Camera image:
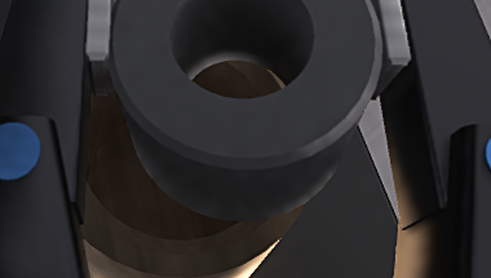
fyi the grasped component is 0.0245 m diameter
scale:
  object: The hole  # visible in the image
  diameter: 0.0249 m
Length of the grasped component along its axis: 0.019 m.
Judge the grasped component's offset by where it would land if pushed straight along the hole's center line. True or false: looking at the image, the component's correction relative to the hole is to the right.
False
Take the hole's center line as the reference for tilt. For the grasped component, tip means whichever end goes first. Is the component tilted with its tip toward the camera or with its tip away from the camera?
It's tilted 2° with its tip away from the camera.
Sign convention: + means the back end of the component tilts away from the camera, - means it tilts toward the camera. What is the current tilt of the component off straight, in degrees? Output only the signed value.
-2
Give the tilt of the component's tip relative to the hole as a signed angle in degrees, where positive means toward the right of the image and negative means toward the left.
+6°
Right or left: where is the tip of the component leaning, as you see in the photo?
right
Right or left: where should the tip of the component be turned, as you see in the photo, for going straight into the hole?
left
